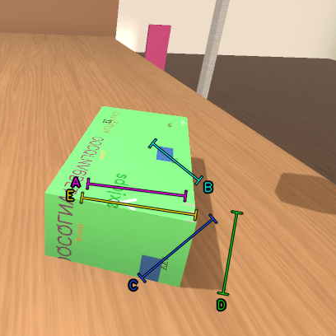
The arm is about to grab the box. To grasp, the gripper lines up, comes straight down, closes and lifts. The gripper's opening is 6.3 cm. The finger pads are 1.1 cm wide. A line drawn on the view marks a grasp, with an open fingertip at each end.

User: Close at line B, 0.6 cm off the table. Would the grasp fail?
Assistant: Yes
